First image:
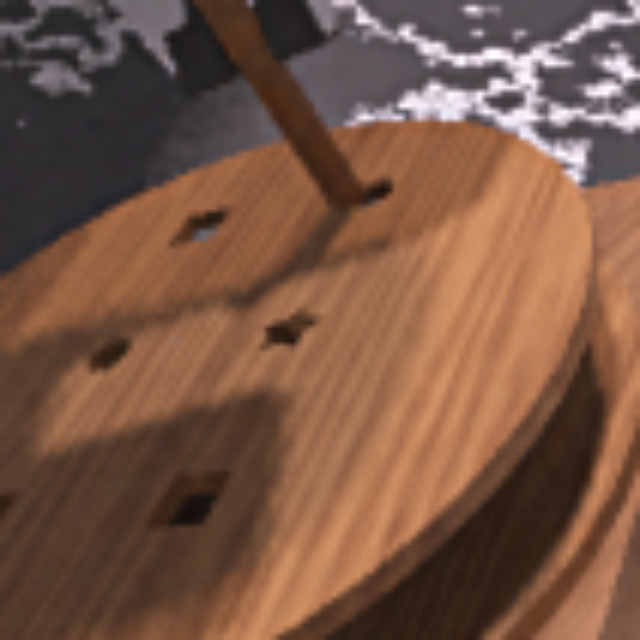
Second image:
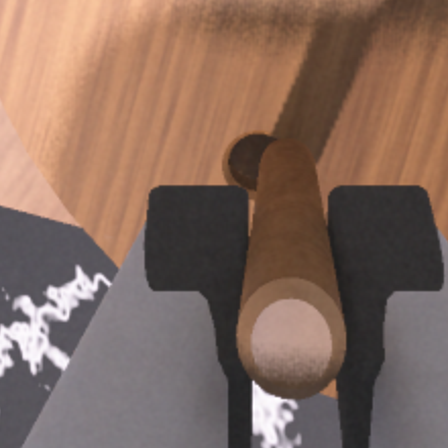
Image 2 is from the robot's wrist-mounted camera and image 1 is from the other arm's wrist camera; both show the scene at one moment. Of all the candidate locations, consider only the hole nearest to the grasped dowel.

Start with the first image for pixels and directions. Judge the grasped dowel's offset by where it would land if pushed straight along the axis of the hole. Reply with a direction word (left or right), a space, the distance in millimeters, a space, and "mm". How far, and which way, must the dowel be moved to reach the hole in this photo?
right 3 mm
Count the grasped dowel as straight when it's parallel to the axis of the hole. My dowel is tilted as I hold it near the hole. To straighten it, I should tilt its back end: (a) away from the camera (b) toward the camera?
a
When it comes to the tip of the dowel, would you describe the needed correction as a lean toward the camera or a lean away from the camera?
Toward
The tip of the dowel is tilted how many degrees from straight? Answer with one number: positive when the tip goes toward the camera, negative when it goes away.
-19°
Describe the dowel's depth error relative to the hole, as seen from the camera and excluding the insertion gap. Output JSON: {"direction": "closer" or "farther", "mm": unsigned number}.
{"direction": "farther", "mm": 1}
